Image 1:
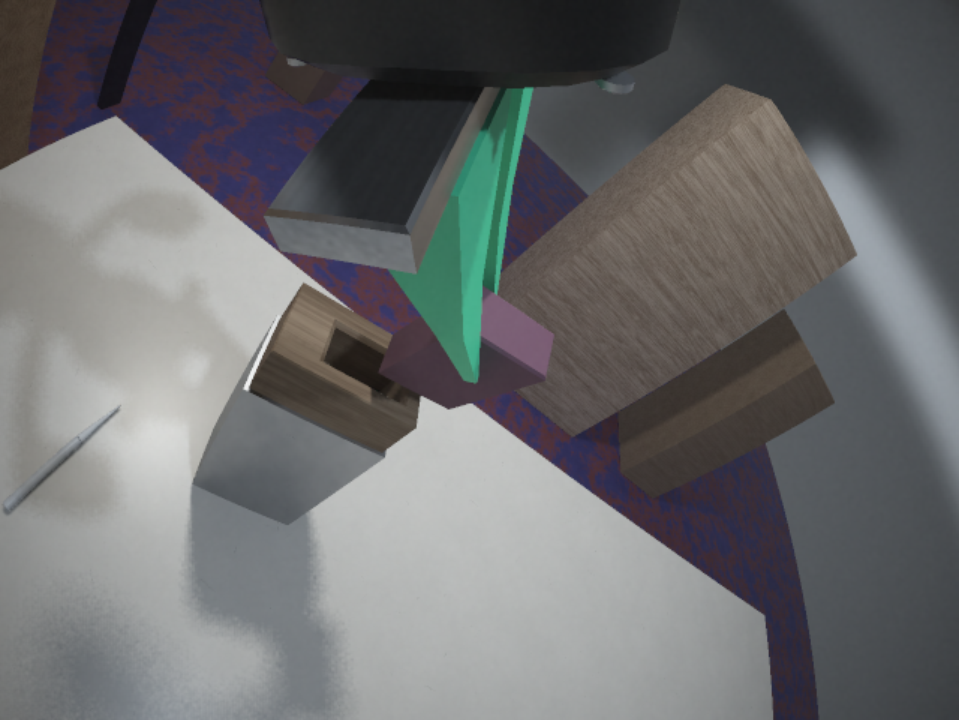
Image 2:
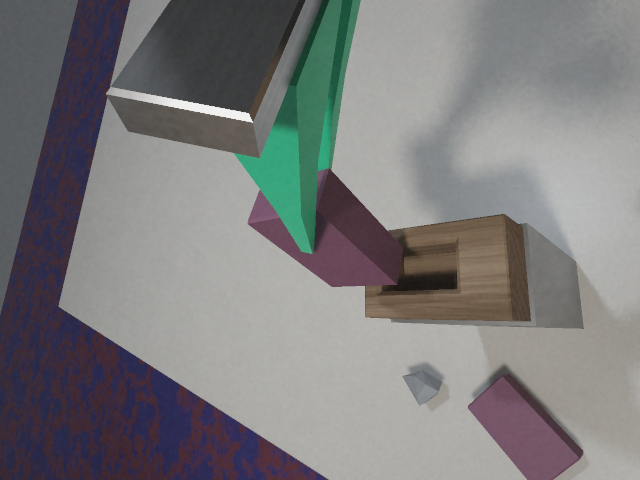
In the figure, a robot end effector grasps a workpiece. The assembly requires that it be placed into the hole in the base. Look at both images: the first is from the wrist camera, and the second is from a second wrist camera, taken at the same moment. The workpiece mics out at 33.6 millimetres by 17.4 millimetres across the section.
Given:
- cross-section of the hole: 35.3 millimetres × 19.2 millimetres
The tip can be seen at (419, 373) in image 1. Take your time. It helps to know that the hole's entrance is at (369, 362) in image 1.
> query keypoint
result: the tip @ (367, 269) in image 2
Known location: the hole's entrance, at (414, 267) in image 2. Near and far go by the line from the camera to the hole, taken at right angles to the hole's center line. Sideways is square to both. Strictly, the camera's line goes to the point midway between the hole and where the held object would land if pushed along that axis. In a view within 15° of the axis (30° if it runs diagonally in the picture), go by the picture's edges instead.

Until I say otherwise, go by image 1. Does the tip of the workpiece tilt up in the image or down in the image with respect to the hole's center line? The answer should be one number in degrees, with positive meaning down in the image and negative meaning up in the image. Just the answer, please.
-7
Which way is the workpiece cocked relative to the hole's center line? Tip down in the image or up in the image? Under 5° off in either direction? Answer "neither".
Up
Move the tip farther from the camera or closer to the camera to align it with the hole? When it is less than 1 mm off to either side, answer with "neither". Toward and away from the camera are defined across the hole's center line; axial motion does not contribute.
Closer
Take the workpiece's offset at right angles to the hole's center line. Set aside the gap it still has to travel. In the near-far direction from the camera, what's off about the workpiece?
It's too far from the camera.
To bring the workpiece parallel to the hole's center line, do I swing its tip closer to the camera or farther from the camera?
Closer
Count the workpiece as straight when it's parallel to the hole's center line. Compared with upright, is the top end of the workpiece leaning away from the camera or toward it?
toward
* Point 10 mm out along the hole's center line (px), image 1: (382, 349)
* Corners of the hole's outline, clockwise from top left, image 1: (337, 324), (409, 365), (402, 400), (325, 359)
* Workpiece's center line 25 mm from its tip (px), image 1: (453, 357)
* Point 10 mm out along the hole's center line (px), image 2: (403, 264)
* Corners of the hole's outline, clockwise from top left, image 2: (379, 249), (453, 241), (455, 288), (379, 291)
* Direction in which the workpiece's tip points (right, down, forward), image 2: [0.59, 0.50, 0.63]
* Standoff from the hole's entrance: 8.2 mm
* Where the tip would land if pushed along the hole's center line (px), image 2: (377, 271)
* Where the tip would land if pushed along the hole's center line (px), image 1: (408, 382)
